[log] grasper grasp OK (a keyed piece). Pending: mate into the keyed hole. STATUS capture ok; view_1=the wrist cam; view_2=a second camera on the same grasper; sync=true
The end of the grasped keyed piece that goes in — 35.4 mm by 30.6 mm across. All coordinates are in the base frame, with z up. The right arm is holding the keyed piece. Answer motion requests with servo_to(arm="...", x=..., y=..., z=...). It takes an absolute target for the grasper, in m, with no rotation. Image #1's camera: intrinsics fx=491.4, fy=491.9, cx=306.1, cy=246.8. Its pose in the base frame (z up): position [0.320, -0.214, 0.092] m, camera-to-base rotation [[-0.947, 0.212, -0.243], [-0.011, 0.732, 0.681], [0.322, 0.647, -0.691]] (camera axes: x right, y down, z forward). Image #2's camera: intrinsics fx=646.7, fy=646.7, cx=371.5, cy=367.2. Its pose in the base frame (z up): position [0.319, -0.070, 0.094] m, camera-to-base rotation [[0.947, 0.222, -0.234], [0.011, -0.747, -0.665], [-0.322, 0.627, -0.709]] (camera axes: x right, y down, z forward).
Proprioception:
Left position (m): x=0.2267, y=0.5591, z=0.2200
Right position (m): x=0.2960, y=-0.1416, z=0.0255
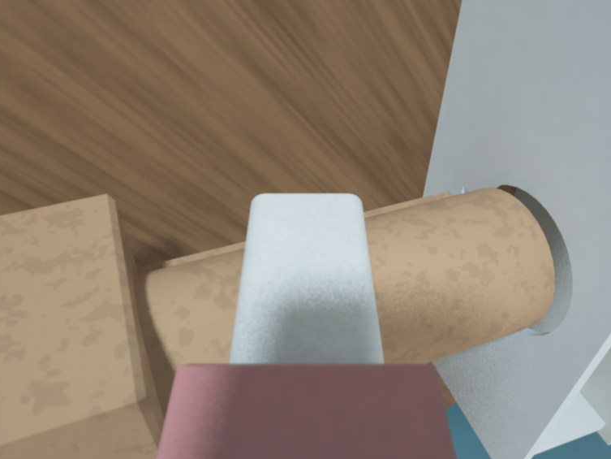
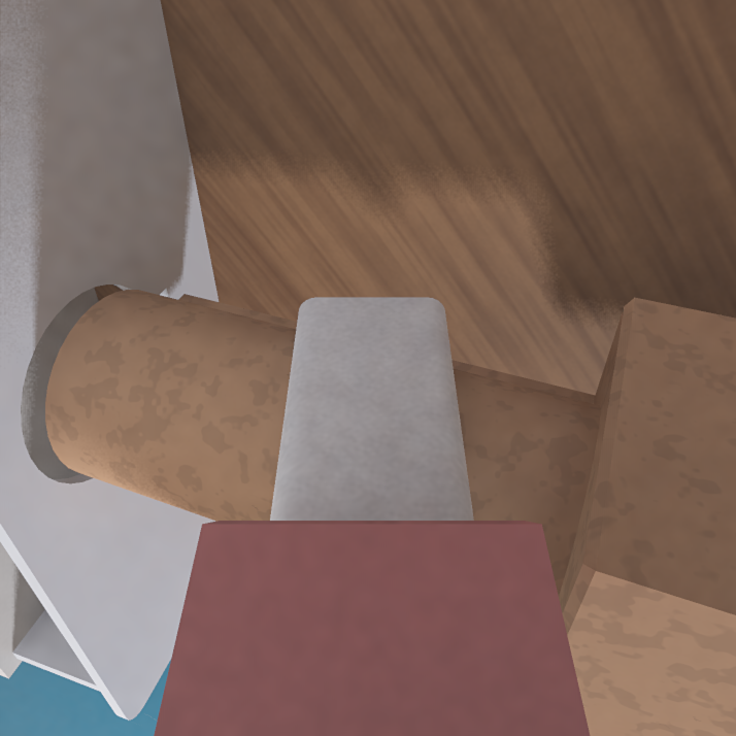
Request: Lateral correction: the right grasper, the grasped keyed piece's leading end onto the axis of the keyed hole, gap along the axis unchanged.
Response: servo_to(arm="right", x=0.2960, y=-0.1415, z=0.0270)
